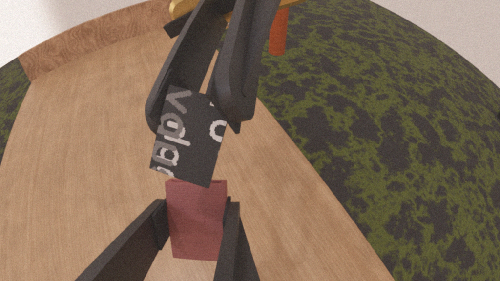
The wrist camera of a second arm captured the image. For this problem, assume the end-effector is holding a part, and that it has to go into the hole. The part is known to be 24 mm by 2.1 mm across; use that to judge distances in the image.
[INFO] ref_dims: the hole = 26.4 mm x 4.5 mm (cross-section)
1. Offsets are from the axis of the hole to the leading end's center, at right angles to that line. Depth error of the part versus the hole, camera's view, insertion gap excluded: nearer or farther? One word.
nearer
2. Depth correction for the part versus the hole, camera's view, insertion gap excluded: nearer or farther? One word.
farther
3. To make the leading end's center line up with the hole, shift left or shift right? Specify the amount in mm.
right, 8 mm
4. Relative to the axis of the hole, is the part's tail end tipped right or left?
right
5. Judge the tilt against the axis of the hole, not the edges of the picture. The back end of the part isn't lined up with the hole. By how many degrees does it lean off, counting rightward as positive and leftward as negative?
+15°
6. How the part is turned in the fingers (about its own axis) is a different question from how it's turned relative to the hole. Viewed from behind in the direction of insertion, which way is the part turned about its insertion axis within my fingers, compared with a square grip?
Anticlockwise
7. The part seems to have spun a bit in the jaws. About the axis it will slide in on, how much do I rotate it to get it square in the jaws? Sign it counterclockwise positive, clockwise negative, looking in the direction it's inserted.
-21°
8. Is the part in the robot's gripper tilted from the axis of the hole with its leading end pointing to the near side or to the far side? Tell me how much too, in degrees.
far side, 7°
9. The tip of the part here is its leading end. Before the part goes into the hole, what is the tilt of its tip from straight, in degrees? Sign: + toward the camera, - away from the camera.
-7°
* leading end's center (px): (178, 177)
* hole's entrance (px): (196, 181)
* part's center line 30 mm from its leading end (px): (199, 98)
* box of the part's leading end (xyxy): [149, 167, 209, 188]
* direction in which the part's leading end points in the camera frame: [-0.28, 0.95, 0.09]
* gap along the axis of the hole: 9 mm
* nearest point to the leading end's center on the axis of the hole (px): (195, 163)
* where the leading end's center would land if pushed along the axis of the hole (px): (180, 201)
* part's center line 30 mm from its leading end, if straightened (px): (177, 96)
